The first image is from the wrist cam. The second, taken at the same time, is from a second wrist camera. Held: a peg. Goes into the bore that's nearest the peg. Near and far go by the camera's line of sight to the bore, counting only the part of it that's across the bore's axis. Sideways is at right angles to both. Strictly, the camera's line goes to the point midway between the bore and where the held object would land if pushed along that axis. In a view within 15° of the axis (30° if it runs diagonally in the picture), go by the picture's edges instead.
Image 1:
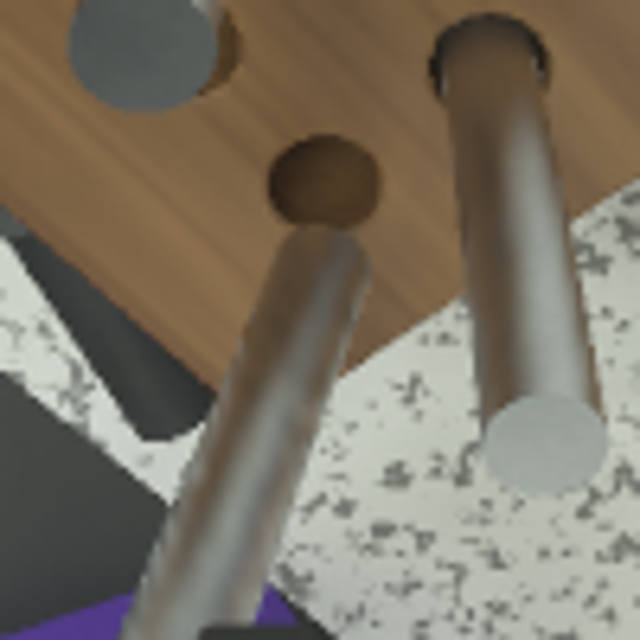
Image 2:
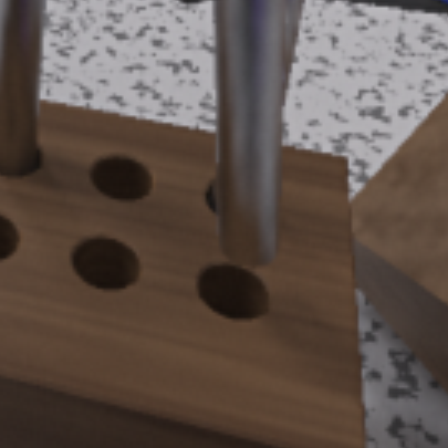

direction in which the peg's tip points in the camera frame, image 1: [0.31, -0.69, 0.65]

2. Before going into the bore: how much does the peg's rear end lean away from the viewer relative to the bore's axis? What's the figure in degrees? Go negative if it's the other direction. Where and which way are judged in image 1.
1.2
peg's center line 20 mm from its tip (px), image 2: (249, 128)
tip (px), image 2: (248, 242)
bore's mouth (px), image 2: (233, 289)
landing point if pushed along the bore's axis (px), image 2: (238, 295)
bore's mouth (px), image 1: (325, 188)
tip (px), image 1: (323, 265)
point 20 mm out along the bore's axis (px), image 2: (256, 164)
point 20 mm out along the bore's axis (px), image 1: (326, 348)
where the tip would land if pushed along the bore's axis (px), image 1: (322, 199)
